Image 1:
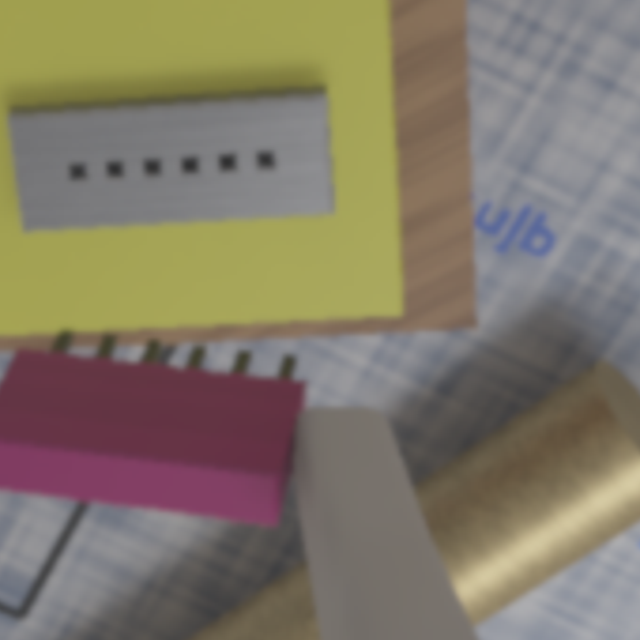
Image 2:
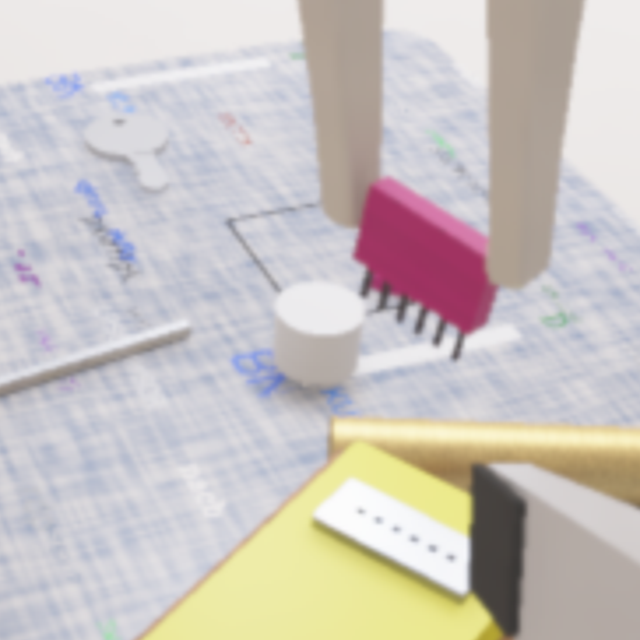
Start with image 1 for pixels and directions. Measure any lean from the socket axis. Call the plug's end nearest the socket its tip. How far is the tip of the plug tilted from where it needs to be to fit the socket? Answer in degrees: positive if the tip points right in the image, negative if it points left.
+6°

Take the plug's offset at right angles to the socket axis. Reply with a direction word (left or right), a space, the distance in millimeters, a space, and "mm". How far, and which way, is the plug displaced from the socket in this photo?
right 3.6 mm

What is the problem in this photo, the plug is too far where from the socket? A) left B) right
B

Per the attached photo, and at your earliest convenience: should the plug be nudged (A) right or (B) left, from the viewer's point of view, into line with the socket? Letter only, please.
B

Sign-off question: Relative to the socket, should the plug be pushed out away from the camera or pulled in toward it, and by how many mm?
Out away from the camera, 2.9 mm

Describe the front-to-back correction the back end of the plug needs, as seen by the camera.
Leaning toward the camera

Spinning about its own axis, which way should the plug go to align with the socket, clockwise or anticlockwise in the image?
It should go anticlockwise.

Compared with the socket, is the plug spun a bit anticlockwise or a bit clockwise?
clockwise

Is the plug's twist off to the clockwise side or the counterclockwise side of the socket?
clockwise
